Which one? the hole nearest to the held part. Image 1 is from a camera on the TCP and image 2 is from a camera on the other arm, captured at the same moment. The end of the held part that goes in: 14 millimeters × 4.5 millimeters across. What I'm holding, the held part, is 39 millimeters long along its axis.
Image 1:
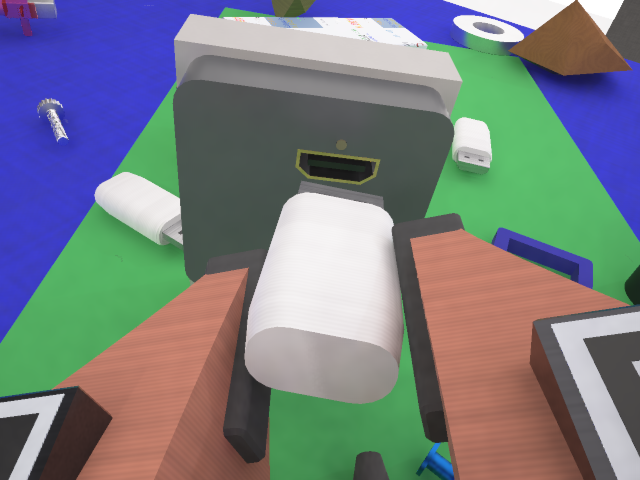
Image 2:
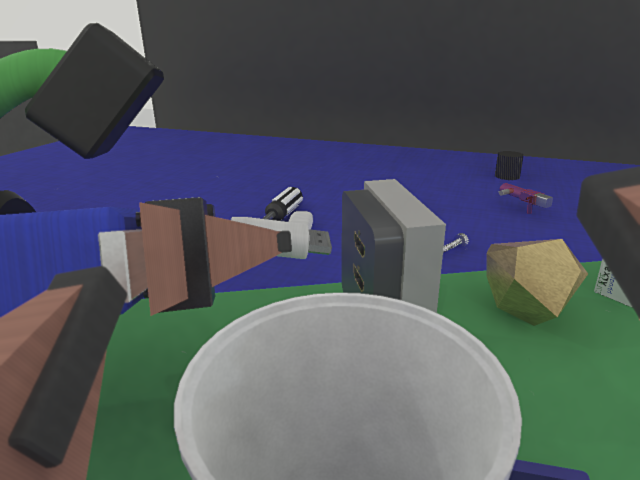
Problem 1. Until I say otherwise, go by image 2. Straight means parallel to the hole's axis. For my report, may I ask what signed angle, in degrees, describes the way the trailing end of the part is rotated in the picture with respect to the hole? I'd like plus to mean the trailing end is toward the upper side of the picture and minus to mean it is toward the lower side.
+12°
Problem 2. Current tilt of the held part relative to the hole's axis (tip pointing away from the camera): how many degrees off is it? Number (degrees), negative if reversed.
-1
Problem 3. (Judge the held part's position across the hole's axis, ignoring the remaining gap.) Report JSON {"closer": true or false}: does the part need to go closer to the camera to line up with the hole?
{"closer": false}
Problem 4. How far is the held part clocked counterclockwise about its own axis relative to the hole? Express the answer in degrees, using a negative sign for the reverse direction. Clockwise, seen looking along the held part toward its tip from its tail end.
-2
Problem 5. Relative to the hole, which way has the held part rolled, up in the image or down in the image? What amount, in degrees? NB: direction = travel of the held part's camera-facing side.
Down, 2°
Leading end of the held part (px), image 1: x=339, y=199
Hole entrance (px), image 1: x=336, y=168
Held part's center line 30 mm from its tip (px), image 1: x=327, y=312
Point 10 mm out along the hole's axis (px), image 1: x=337, y=199
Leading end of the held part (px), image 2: x=329, y=244
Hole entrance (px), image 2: x=359, y=245
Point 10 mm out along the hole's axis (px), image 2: x=334, y=247
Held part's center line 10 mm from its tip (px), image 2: x=304, y=241
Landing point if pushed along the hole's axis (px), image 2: x=359, y=241
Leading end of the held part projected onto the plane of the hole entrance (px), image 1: x=338, y=160
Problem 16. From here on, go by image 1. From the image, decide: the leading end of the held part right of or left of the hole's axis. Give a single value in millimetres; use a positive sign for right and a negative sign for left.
+0.4
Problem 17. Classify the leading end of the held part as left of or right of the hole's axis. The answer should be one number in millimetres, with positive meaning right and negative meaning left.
+0.4
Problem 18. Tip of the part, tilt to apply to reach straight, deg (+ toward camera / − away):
11°
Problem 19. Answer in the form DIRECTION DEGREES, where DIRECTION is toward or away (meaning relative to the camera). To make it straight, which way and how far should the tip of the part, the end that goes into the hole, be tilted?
toward 11
